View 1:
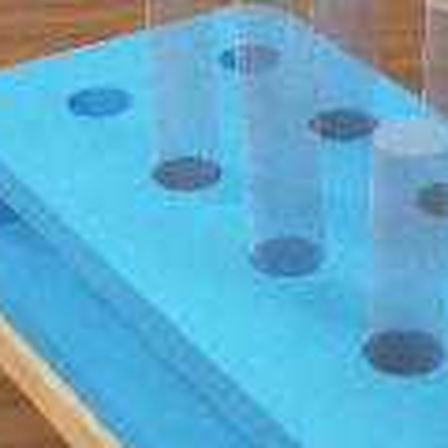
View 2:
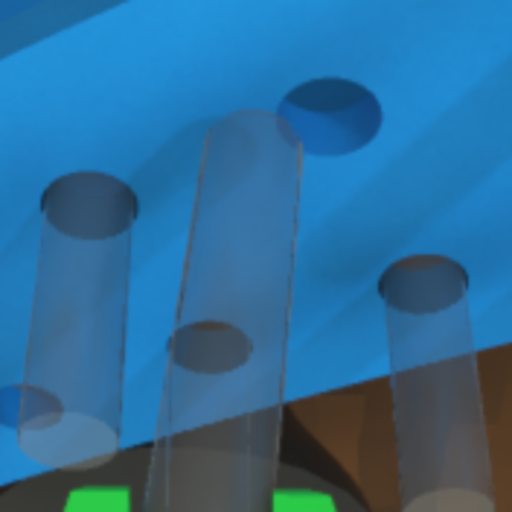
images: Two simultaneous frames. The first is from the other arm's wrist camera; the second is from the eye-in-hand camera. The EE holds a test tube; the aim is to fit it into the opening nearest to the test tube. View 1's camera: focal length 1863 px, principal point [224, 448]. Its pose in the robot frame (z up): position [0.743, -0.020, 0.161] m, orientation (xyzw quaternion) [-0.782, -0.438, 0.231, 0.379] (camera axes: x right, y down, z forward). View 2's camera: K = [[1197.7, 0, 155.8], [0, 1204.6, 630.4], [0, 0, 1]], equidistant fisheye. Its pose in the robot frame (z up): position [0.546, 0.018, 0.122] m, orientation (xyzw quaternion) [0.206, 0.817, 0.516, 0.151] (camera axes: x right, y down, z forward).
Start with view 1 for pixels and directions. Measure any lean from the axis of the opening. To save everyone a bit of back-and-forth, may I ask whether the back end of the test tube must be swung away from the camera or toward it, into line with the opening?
Away
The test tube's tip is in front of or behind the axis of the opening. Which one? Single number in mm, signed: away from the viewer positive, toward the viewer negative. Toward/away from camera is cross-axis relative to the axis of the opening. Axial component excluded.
-6.9
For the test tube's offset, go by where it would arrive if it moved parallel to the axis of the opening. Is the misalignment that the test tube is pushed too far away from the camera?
No
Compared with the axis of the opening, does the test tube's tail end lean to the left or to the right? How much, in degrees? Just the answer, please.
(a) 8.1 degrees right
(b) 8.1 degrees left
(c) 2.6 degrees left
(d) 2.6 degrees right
c
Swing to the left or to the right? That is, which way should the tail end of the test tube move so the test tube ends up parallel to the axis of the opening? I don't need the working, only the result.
Right
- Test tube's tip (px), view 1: [288, 256]
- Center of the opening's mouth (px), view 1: [287, 256]
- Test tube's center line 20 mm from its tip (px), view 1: [279, 117]
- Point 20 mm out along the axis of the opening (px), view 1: [286, 114]
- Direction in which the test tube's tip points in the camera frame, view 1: [0.08, 0.73, 0.68]
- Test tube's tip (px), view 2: [254, 144]
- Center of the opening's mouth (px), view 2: [329, 118]
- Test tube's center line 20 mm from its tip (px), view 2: [234, 304]
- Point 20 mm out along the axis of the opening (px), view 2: [342, 278]
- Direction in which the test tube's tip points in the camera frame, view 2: [0.13, -0.88, 0.46]
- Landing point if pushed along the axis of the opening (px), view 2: [253, 113]
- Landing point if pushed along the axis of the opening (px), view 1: [289, 285]
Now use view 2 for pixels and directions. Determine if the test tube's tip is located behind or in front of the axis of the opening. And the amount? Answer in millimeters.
1.0 mm in front
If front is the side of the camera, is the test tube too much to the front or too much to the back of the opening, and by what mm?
Too much to the front, 1.0 mm.
